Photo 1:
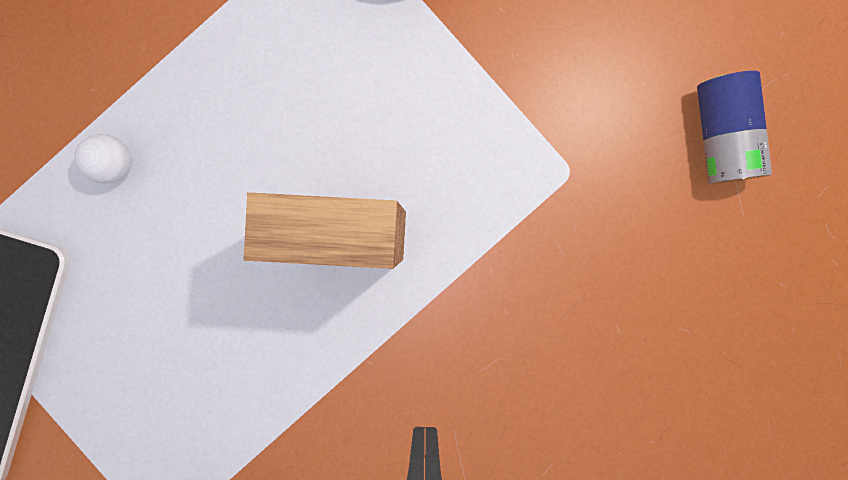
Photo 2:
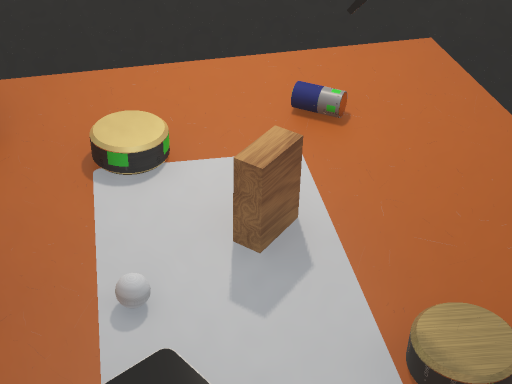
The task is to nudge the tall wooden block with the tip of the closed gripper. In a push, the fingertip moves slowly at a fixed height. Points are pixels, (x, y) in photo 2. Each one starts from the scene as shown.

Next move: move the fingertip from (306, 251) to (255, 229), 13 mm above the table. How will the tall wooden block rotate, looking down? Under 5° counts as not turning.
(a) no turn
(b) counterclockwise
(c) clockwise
c

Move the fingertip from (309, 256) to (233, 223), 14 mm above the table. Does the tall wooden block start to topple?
No
